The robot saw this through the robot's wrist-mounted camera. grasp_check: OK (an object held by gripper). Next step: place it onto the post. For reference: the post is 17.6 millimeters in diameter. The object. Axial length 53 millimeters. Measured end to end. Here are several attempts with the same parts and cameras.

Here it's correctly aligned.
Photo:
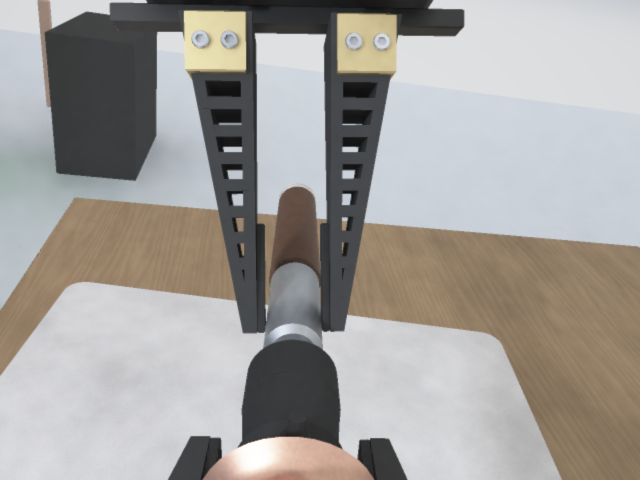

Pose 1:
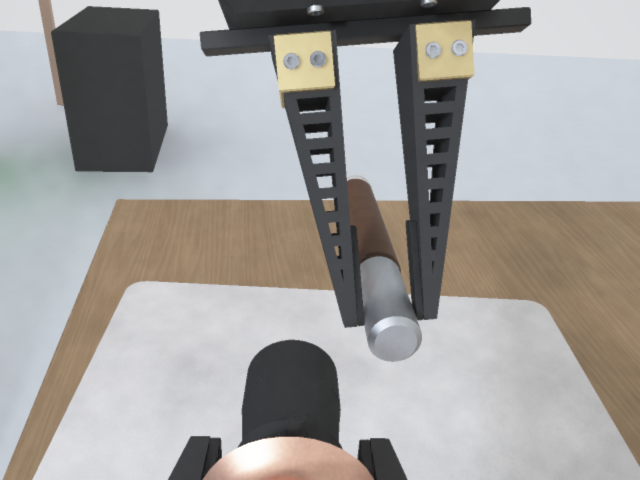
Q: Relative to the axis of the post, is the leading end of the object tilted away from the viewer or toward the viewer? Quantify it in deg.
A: 3° away
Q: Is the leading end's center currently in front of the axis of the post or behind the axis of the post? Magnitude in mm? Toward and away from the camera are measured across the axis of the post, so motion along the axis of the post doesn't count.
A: 11 mm in front
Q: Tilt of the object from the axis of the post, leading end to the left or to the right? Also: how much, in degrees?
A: 0°
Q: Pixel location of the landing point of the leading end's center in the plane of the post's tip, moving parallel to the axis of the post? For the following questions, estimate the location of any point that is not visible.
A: (293, 328)
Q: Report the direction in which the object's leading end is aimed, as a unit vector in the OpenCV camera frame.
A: [-0.03, -0.38, 0.92]

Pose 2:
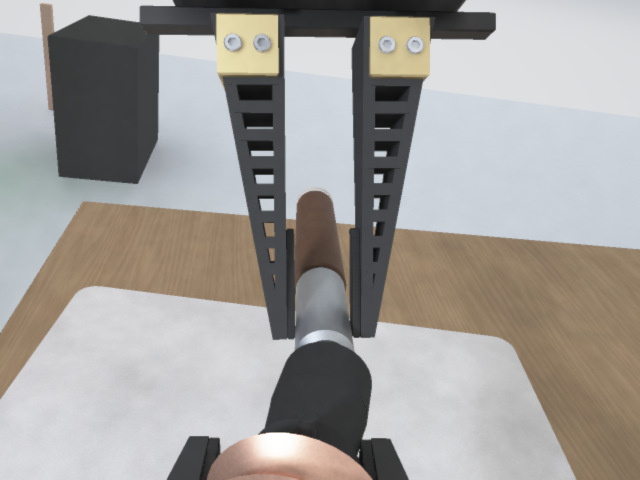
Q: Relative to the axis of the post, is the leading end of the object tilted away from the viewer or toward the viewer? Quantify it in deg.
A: 1° away
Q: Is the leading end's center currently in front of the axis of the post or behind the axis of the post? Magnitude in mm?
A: 0 mm
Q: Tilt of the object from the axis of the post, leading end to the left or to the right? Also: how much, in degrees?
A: 11° right
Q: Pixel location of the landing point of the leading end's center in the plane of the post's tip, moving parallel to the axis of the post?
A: (325, 360)
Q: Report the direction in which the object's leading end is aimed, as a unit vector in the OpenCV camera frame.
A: [0.17, -0.36, 0.92]

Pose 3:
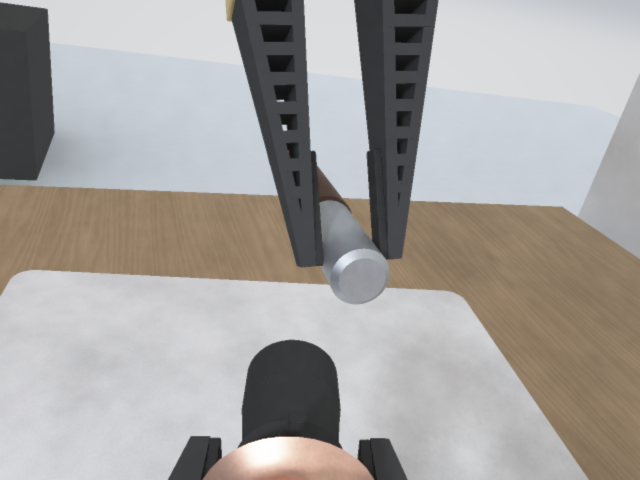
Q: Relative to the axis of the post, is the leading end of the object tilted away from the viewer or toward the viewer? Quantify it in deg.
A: 4° away
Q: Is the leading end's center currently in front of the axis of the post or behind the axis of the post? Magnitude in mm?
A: 14 mm behind
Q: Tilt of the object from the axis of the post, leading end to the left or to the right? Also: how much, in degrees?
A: 9° right
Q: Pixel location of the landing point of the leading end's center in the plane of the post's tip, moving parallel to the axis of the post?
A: (286, 356)
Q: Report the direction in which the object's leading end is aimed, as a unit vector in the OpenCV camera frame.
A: [-0.03, -0.38, 0.92]
